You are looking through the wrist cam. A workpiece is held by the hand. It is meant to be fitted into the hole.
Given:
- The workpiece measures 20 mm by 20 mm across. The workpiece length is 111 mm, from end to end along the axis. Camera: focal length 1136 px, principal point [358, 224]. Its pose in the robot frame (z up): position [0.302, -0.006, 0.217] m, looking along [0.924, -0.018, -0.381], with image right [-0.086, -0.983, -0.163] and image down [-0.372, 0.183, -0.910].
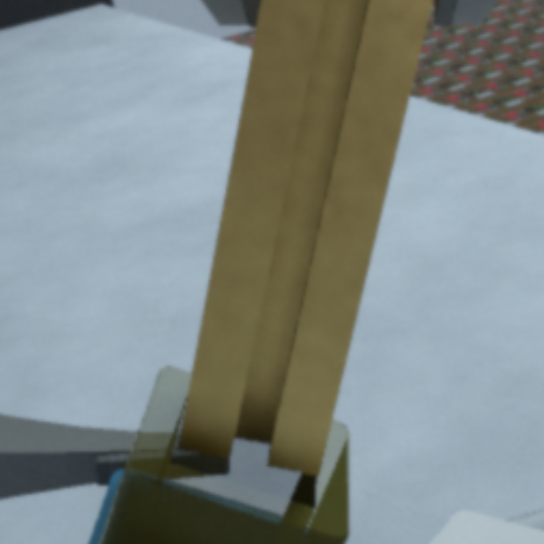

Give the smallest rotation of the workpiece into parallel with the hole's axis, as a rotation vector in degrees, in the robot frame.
[8, 0, 0]

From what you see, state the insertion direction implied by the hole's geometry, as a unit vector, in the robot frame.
[0.00, 0.50, -0.86]

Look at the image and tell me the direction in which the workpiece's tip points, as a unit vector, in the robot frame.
[0.00, 0.37, -0.93]

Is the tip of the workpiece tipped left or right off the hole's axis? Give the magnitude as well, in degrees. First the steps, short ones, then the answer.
Tip at [254, 425]
50 mm back along its center line: [323, 102]
If it were straight, that would be at [376, 116]
The difference has a component of 54.7 px left
At about 7.55 px/mm, that's 54.7 / 7.55 = 7.2 mm
Its back end leans asin(7.2 / 50) = 8° that way, so its tip points right
So: Right, 8°

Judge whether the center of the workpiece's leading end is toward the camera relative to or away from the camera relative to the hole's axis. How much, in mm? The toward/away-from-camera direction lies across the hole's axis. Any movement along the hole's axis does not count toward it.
Away, 2.8 mm

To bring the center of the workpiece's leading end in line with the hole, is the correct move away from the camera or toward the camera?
Toward

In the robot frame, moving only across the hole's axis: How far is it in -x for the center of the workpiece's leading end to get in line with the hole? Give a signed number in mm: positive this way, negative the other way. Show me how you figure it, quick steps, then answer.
Move right ≈ 0.3 mm, along [-0.20, -0.85, -0.49]
Move away from the camera ≈ -2.8 mm, along [0.98, -0.17, -0.10]
x: 0.3 × -0.2 + -2.8 × 0.98 = -2.8 mm
So: 2.8

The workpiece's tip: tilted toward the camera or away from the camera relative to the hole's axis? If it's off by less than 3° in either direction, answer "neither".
neither

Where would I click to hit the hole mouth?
[249, 445]

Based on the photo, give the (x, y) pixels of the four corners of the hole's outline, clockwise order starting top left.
[189, 387], [319, 429], [315, 508], [169, 462]

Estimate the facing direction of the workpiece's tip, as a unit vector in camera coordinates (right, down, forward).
[-0.21, 0.91, 0.34]

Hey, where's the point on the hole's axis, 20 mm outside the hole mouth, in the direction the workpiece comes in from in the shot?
[295, 328]

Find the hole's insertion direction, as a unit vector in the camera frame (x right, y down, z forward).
[-0.35, 0.88, 0.32]

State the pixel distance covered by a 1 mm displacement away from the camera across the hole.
3.6

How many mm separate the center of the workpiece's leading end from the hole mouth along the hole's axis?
1.7 mm

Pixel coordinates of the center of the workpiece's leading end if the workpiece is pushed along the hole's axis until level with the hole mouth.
[251, 435]
